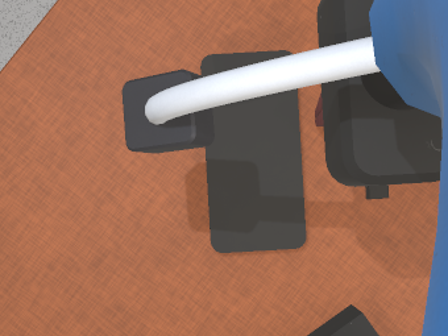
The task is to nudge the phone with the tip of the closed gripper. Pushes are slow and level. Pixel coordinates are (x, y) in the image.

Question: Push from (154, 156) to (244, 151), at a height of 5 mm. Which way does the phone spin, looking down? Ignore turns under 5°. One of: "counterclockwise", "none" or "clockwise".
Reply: none
